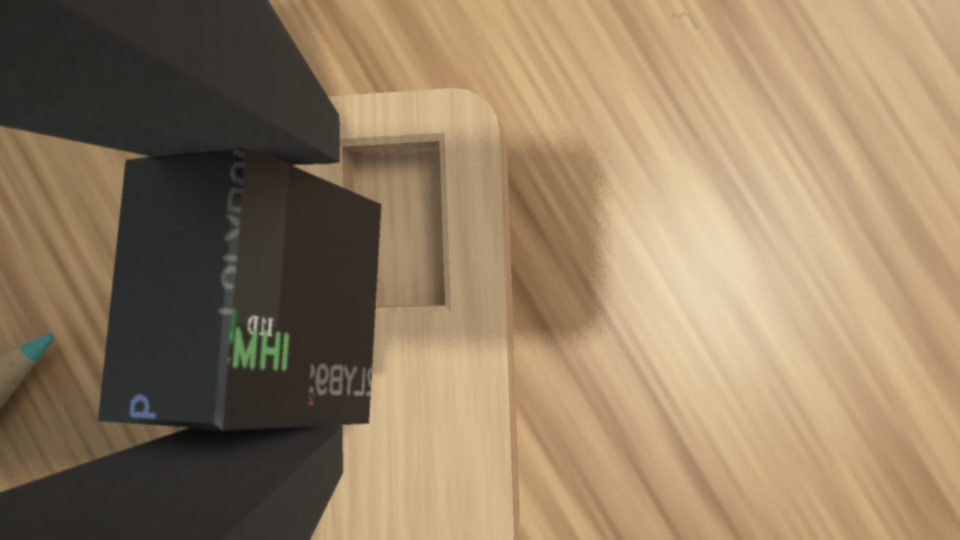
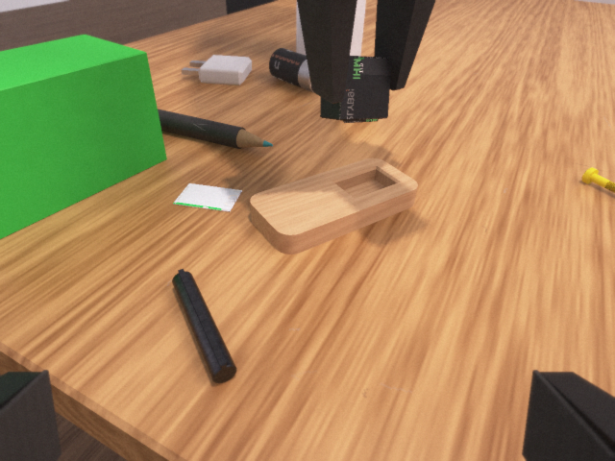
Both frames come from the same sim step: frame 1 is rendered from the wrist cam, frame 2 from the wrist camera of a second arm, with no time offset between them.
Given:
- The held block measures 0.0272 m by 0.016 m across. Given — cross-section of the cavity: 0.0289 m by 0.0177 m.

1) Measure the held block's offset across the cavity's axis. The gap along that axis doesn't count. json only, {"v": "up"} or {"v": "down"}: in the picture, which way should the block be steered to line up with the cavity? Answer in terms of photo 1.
{"v": "up"}
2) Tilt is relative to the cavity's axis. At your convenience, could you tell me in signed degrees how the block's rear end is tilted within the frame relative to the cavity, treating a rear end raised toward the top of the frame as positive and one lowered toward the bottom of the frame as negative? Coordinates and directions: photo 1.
+9°
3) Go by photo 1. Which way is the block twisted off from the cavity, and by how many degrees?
Clockwise, 2°
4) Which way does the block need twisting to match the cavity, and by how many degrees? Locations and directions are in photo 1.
Counterclockwise, 2°
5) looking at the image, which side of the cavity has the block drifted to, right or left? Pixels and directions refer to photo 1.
right
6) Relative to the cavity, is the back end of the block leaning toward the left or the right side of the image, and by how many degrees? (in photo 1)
Toward the left side, 16 degrees
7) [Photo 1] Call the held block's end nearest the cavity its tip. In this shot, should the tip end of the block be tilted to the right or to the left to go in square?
It should be tilted to the left.
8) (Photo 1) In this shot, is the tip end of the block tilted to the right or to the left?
It's tilted to the right.
